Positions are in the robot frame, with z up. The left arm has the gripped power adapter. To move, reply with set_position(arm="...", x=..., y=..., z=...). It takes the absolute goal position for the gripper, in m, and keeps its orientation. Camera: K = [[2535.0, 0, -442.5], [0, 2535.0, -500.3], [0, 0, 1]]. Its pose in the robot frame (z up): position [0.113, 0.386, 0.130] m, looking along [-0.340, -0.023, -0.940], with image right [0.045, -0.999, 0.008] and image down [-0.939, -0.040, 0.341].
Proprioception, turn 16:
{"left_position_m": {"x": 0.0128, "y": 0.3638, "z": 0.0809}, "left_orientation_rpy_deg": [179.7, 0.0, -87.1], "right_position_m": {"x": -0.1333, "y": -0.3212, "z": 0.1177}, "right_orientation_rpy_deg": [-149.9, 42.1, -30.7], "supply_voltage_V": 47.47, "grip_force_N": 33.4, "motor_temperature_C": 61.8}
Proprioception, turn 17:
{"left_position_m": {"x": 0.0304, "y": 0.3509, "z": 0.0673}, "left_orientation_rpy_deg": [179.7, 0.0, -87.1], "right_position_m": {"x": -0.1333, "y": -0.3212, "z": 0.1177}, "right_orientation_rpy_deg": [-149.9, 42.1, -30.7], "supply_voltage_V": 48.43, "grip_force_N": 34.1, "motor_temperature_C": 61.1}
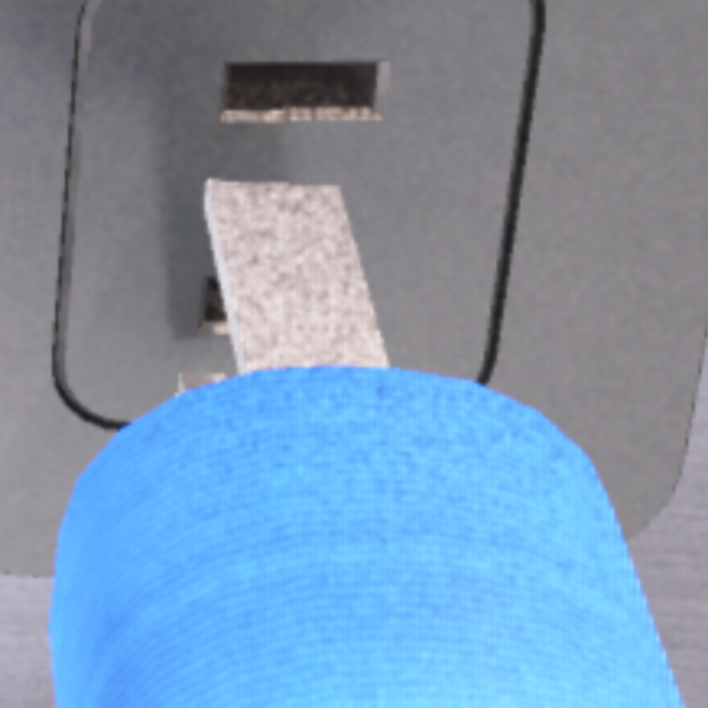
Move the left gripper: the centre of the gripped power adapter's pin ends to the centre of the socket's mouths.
set_position(arm="left", x=0.0340, y=0.3489, z=0.0650)
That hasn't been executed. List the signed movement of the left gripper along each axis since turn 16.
{"x": 0.0176, "y": -0.0129, "z": -0.0136}
